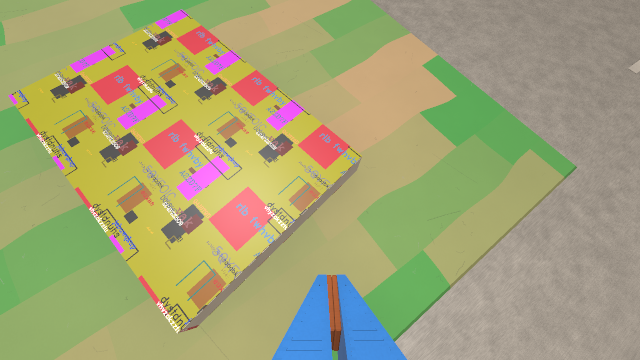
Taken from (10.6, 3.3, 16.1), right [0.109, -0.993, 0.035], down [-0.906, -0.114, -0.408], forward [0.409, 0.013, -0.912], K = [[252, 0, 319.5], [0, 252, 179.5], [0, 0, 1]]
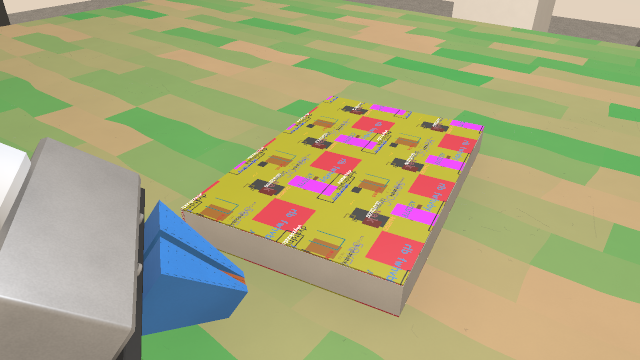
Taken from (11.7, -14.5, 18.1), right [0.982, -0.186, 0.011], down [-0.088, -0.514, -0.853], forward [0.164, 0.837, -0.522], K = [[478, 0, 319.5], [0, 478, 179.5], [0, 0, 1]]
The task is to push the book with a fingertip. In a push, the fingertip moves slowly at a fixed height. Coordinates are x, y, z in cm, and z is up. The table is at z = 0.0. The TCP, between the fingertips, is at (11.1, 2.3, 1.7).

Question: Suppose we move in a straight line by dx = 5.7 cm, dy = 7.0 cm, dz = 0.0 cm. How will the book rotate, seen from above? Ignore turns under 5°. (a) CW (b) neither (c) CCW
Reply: b

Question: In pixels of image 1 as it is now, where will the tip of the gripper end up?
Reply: (227, 173)

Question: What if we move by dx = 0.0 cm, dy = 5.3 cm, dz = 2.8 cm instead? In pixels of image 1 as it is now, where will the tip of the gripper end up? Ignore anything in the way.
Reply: (212, 269)

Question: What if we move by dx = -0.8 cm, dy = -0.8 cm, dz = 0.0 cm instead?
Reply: (344, 302)
